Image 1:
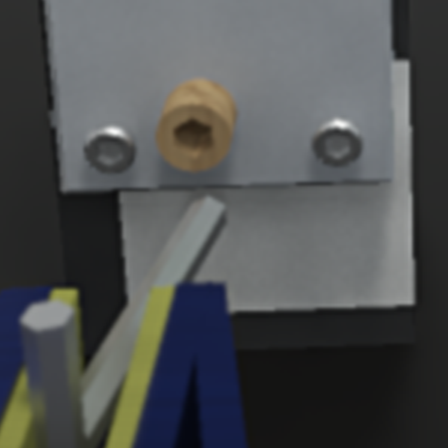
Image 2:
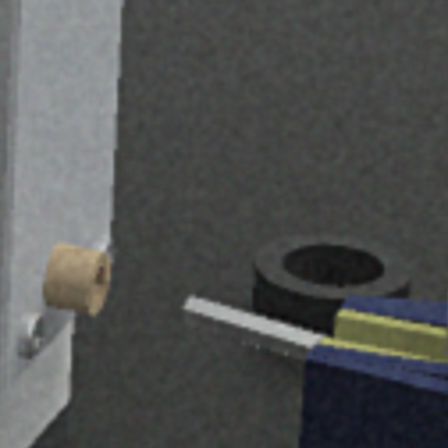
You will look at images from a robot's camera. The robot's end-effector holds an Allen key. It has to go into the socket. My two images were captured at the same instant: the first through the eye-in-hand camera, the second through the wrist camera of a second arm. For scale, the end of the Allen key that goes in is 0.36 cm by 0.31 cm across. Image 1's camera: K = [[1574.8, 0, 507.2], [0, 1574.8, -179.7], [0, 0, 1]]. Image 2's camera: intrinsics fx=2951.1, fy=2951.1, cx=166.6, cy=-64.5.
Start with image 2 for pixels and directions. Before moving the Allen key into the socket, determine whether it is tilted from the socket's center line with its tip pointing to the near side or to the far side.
Far side

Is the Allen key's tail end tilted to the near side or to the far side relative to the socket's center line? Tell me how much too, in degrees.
10° to the near side

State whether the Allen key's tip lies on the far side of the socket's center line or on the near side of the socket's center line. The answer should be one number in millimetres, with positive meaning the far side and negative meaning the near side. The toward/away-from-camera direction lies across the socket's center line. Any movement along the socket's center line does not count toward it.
3

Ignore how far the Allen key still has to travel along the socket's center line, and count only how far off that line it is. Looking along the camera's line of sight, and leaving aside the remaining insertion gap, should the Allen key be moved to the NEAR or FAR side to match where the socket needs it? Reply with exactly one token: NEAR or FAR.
NEAR

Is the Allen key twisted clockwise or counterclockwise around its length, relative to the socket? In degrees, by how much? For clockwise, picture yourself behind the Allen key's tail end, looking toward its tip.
0°
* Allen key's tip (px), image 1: (210, 212)
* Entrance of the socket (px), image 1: (193, 137)
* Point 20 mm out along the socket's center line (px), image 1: (161, 251)
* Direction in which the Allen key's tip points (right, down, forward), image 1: [0.14, -0.29, 0.95]
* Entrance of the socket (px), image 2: (99, 283)
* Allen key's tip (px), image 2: (188, 310)
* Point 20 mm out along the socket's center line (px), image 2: (270, 316)
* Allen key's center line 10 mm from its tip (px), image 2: (267, 334)
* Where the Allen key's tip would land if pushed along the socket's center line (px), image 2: (106, 294)
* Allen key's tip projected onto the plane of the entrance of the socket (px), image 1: (222, 159)
